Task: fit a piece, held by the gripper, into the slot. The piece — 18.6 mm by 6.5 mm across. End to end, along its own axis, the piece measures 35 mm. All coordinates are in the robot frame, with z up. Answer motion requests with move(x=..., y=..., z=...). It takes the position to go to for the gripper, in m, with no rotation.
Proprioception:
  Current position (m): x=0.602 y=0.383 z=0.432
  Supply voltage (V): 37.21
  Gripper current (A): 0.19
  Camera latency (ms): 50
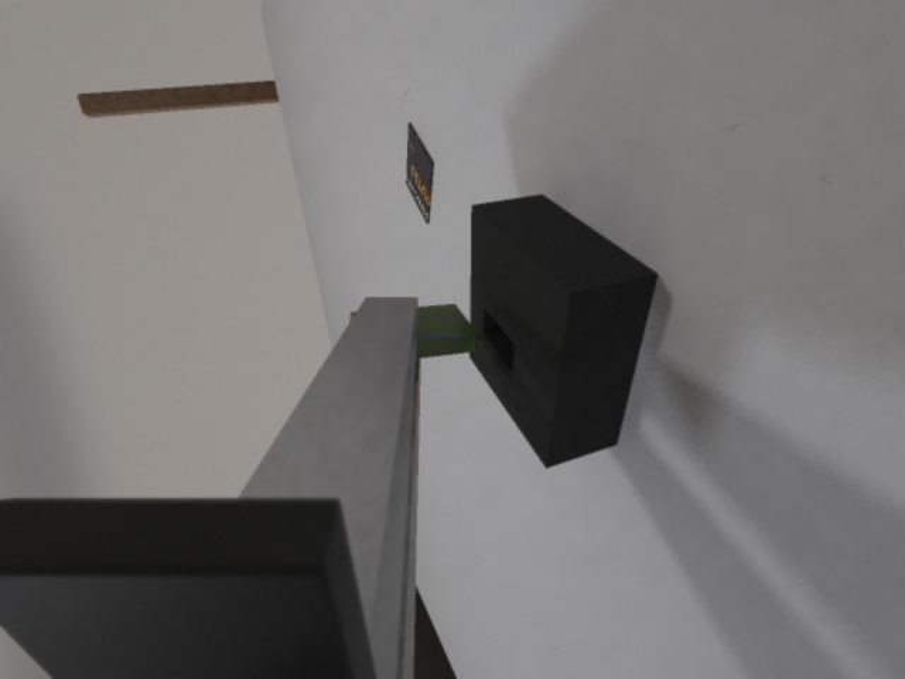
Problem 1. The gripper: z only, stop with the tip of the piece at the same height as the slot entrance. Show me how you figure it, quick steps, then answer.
Now at x=0.602 y=0.383 z=0.432
Move by x=0.000 y=0.000 z=-0.009
x: 0.602 + 0.000 = 0.602
y: 0.383 + 0.000 = 0.383
z: 0.432 - 0.009 = 0.423
So: move(x=0.602, y=0.383, z=0.423)
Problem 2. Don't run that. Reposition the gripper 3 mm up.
move(x=0.602, y=0.383, z=0.435)
